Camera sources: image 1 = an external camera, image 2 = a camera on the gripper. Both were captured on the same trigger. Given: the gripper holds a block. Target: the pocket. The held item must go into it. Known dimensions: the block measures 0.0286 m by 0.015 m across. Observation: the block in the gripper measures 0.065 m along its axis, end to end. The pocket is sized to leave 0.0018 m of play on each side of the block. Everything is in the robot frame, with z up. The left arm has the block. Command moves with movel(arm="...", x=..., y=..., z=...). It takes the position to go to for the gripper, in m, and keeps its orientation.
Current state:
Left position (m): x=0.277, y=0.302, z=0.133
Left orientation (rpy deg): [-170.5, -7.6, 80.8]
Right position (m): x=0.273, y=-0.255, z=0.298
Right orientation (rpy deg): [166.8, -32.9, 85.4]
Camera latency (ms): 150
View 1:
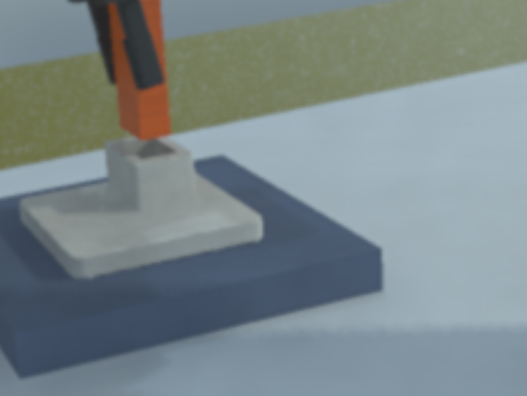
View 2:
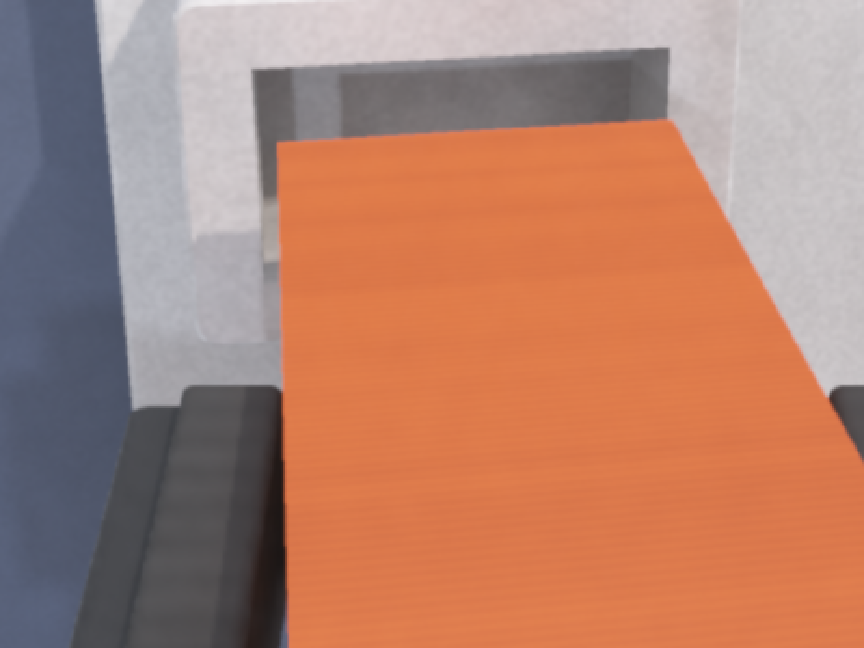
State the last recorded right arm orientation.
[166.8, -32.9, 85.4]
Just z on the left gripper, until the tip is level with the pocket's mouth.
movel(arm="left", x=0.277, y=0.302, z=0.125)
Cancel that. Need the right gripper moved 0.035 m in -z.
movel(arm="right", x=0.273, y=-0.255, z=0.263)
